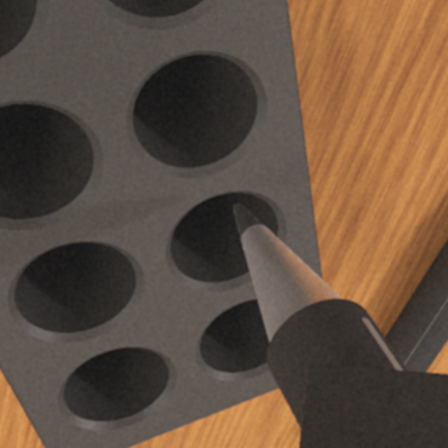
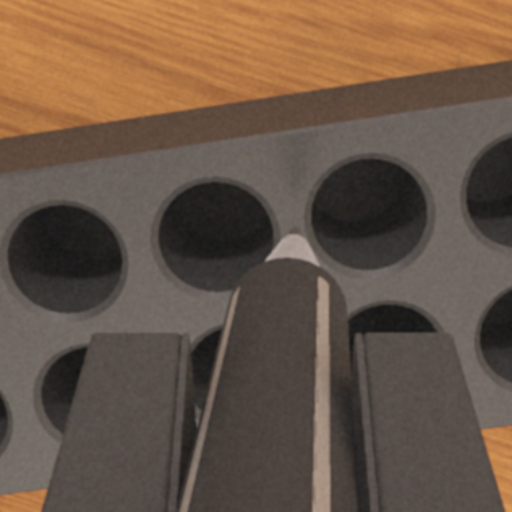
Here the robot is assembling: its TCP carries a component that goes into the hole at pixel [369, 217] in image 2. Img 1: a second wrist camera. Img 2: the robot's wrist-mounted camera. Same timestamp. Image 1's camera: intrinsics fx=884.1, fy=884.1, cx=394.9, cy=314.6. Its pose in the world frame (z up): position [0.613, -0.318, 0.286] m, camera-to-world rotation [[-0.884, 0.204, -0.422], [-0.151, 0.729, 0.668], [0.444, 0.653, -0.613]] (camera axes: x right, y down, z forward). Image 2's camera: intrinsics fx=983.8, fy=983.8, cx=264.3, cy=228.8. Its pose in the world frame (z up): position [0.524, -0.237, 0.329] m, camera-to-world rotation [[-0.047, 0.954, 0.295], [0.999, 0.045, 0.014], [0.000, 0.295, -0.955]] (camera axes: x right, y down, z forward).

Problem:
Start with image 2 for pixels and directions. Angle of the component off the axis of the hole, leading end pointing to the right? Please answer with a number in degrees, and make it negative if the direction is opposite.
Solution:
+3
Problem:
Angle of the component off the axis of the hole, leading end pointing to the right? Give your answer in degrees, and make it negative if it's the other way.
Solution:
+3
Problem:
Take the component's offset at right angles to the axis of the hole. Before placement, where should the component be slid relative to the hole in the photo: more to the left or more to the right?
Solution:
It should be slid more to the right.
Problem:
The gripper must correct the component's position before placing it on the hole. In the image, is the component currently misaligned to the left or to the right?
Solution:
To the left
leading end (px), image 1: x=237, y=207
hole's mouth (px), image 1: x=227, y=243
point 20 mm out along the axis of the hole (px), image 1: x=267, y=316
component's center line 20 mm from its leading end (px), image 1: x=280, y=278
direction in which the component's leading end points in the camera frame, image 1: [-0.44, -0.61, 0.66]
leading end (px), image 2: x=295, y=231
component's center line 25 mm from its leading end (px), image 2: x=290, y=285
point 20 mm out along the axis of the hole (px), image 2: x=383, y=254
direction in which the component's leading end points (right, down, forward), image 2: [0.06, -0.30, 0.95]
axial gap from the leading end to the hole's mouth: 7 mm
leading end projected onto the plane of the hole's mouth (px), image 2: x=294, y=219
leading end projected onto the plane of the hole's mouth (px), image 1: x=224, y=184
